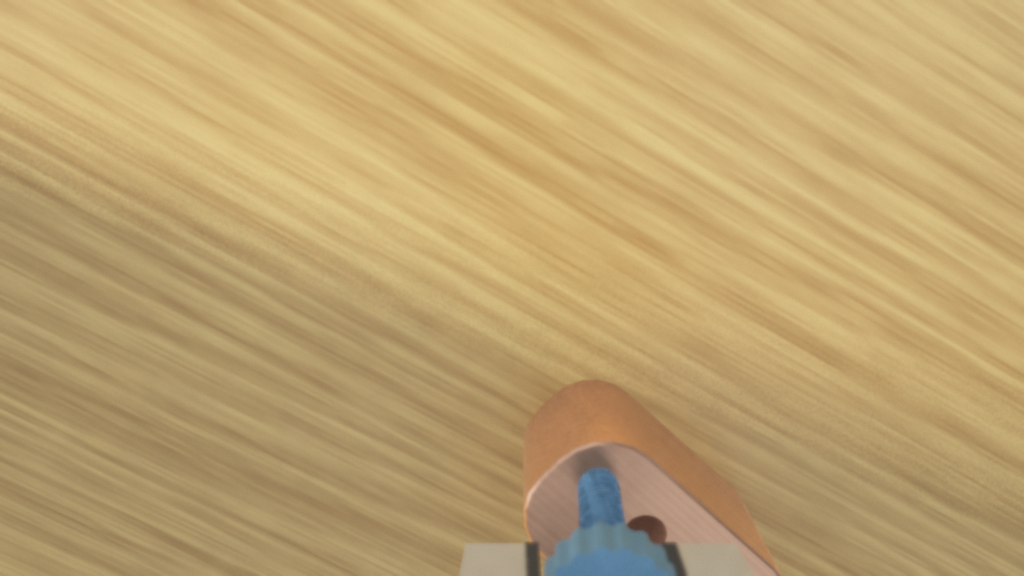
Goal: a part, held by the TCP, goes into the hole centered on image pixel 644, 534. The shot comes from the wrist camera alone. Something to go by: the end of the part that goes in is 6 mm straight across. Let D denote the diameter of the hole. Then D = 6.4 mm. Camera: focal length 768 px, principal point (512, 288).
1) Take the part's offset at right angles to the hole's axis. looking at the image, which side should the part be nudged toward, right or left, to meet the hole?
right
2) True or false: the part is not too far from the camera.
True
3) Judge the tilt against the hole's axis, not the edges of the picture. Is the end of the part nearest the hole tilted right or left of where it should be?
right
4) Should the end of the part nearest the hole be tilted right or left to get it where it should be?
left
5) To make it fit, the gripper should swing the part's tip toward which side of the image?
Left
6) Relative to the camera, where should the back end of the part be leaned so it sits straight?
Away from the camera
